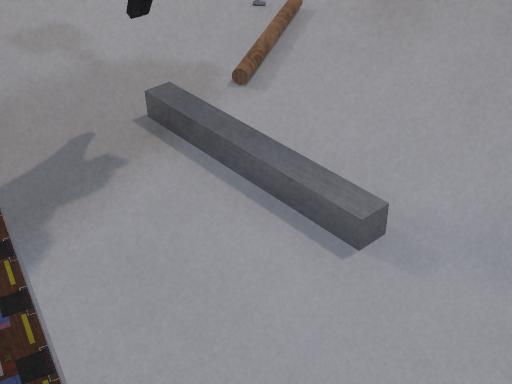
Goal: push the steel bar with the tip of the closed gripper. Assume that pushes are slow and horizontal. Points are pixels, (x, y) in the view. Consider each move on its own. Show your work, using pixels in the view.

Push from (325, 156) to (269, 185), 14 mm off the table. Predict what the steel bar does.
Center of mass: (249, 153)
Looking along the push, its line passes 44 mm left of the center of mass.
Pushing on the left turns it clockwise.
Answer: It slides, and turns clockwise by about 20° (seen from above).

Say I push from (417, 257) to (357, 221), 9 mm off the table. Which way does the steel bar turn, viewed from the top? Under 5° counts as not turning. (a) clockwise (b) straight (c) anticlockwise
Center of mass: (249, 153)
The line of the push goes through the center of mass.
That leaves almost no lever to turn it.
Answer: b
